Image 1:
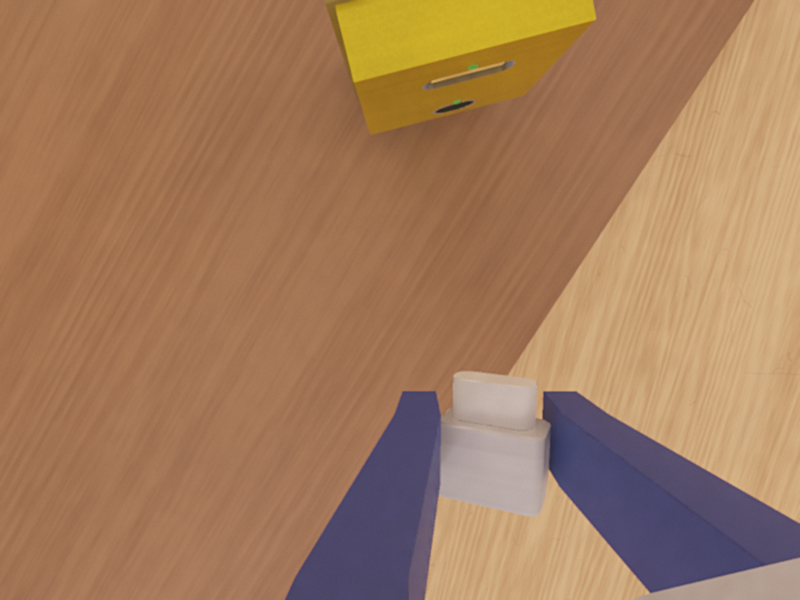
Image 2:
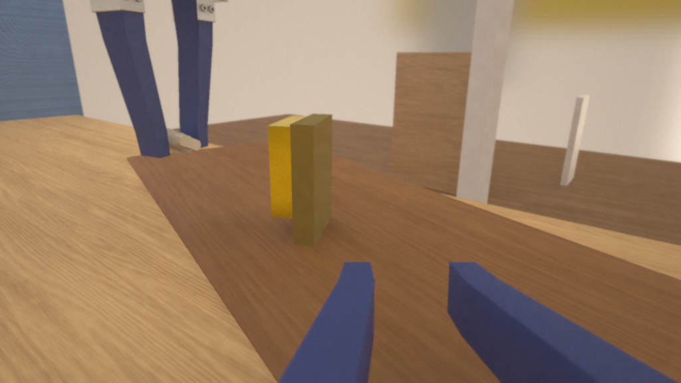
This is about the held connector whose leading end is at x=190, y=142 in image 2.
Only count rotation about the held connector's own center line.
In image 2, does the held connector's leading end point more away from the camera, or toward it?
toward
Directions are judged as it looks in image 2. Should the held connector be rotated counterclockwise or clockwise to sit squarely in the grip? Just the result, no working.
counterclockwise
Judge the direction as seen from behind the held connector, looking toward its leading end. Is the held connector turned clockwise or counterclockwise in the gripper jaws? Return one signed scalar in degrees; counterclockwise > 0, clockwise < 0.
24
